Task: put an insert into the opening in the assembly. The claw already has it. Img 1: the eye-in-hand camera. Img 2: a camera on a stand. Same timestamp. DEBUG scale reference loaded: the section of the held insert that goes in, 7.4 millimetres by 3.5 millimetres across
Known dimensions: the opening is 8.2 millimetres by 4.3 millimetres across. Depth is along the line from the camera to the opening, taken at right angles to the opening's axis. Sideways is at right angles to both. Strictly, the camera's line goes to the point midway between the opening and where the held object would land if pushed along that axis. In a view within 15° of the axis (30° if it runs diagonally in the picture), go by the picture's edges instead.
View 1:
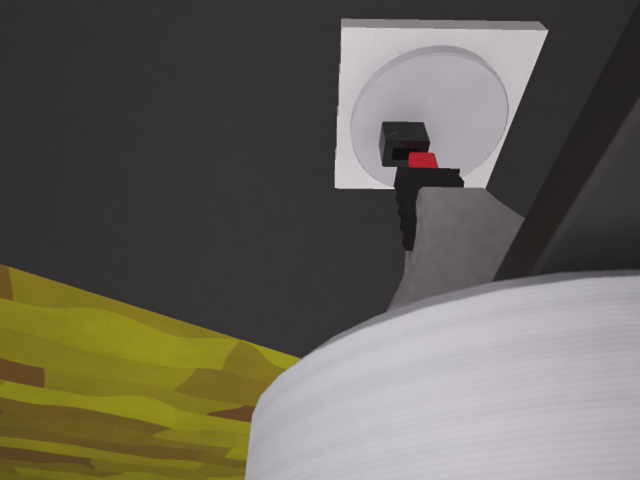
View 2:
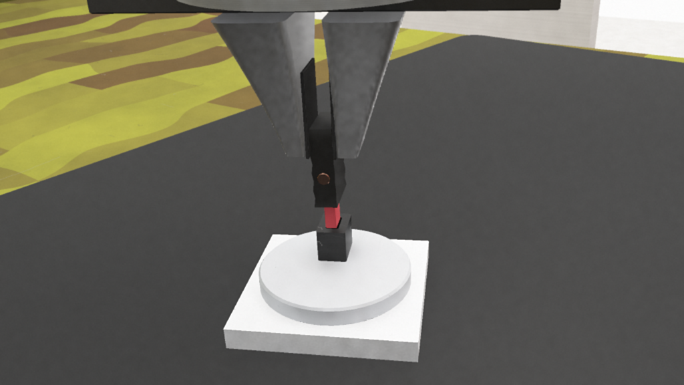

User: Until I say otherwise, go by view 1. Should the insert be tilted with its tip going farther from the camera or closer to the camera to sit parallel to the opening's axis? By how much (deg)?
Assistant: 1 deg farther
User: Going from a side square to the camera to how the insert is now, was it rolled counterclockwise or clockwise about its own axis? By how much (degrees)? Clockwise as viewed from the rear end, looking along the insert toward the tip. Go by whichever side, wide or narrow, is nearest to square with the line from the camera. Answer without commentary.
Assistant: 22 deg clockwise
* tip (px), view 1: (421, 157)
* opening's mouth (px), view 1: (405, 154)
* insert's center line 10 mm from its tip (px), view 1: (426, 178)
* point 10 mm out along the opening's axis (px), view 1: (410, 174)
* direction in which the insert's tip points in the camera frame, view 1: [0.03, -0.74, 0.67]
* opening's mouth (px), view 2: (334, 222)
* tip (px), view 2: (333, 222)
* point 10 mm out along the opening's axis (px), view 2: (332, 195)
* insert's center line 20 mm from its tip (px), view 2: (328, 165)
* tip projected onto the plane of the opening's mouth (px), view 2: (333, 229)
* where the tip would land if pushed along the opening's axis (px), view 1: (419, 152)
